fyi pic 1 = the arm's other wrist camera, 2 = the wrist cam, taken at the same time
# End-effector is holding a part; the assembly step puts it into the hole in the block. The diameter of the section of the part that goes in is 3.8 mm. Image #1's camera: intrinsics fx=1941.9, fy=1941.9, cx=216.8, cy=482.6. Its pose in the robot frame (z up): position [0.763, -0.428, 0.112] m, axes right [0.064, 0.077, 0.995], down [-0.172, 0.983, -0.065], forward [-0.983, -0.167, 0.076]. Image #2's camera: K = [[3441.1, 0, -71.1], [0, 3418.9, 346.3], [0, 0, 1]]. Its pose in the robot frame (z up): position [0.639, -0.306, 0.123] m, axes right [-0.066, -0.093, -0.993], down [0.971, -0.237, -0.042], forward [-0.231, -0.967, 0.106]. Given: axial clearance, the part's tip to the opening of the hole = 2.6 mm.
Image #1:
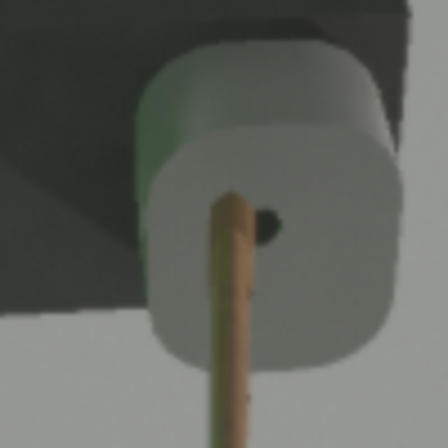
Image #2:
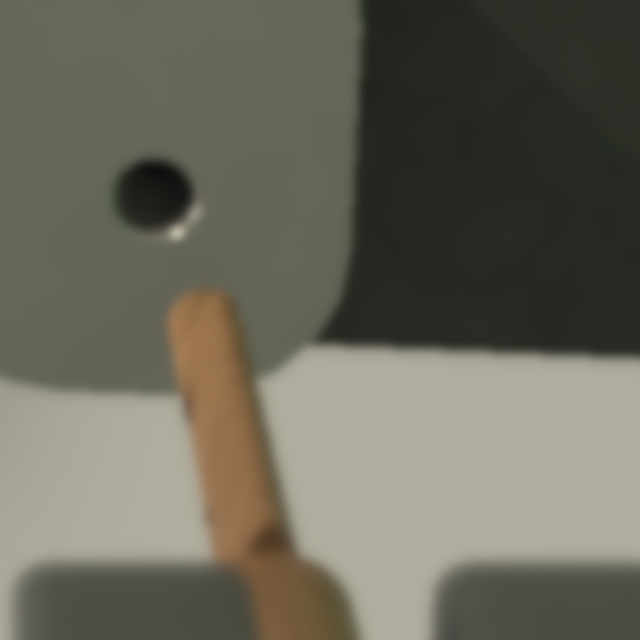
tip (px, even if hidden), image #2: [202, 310]
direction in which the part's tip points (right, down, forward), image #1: [0.01, -0.71, 0.70]
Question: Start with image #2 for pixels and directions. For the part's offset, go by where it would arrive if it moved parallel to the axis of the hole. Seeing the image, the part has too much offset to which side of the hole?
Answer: The right
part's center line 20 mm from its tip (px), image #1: [228, 345]
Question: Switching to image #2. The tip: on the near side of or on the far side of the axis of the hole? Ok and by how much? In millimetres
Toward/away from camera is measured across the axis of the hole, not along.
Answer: 4.9 mm to the far side
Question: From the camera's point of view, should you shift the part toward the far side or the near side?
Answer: The near side
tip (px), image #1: [231, 199]
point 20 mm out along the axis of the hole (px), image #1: [283, 367]
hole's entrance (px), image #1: [257, 227]
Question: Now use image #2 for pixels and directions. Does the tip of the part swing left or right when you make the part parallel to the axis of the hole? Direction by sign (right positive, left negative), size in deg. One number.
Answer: 6
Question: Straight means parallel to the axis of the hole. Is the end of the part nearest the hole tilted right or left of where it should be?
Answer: left
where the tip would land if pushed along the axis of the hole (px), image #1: [228, 182]
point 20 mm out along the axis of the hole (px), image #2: [132, 338]
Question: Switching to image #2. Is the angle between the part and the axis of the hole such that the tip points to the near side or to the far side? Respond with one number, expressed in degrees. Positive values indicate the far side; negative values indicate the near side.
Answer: 1
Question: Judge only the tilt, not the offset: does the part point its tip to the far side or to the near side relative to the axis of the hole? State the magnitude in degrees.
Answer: 1° to the far side
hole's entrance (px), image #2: [154, 198]
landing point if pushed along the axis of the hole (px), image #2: [204, 293]
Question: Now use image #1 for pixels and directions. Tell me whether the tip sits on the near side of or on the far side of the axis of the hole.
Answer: near side
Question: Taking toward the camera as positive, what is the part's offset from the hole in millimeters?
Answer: 5.6 mm
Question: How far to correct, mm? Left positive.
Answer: -1.9 mm
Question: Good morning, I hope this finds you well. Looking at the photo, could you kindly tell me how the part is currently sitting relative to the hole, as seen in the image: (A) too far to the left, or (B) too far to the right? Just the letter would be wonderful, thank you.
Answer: A
